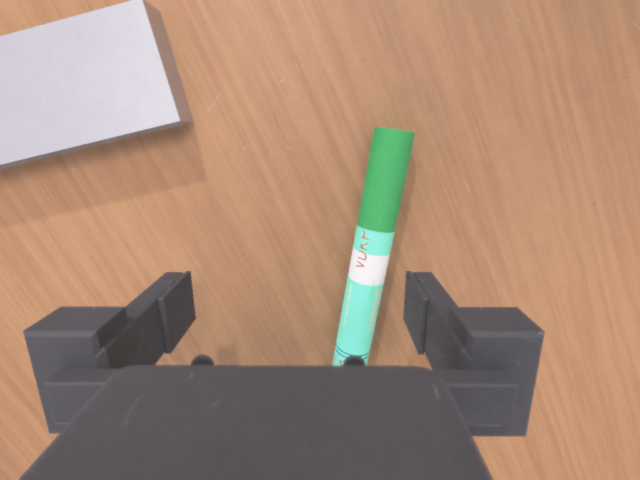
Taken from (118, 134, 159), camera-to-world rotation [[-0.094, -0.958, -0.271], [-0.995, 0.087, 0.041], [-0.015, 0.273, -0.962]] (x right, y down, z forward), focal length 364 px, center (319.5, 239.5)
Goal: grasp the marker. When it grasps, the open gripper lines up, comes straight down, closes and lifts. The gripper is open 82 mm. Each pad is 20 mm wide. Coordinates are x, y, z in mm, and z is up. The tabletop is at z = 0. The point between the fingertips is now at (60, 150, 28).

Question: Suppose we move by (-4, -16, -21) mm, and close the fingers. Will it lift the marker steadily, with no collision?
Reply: Yes.
